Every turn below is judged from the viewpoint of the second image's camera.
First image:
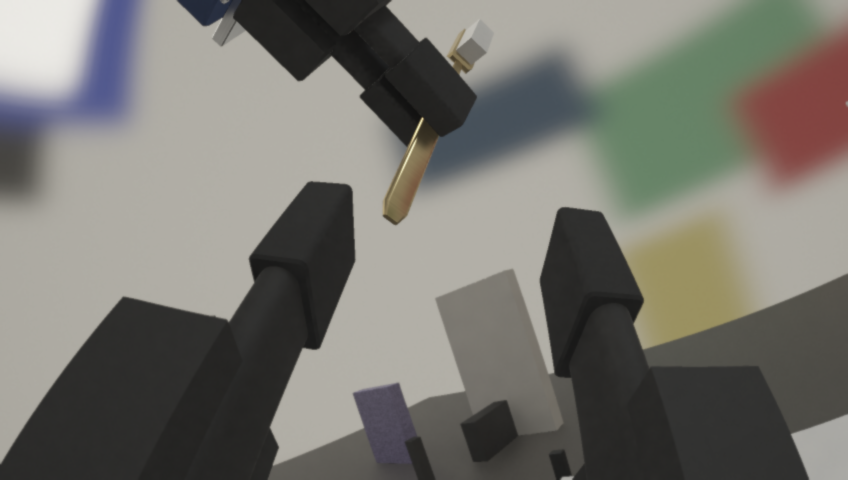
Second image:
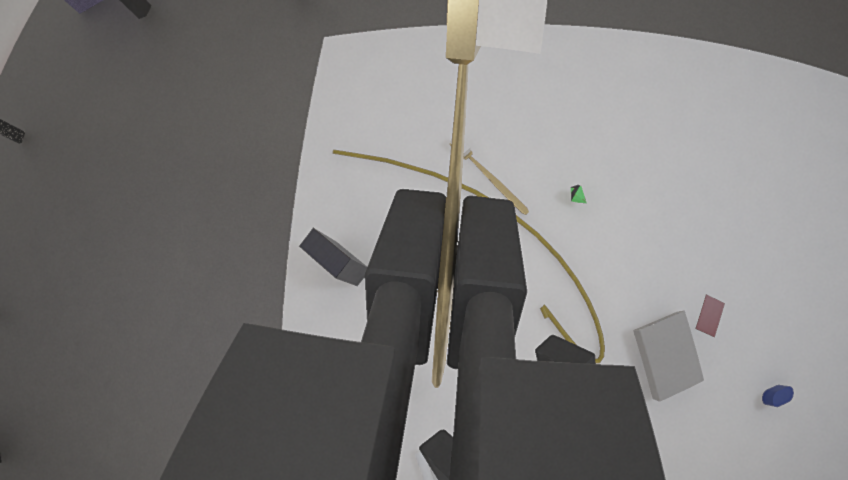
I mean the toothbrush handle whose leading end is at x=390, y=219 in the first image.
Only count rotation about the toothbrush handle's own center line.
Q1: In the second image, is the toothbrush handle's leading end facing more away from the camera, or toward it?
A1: away

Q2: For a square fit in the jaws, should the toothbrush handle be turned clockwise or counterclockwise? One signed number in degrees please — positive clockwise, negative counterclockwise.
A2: -5
